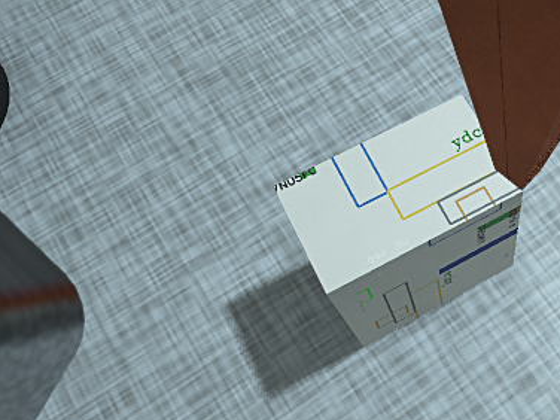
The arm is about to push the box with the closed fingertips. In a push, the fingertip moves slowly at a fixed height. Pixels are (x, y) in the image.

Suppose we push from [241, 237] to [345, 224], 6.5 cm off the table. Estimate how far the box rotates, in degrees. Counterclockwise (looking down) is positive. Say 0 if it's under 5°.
0
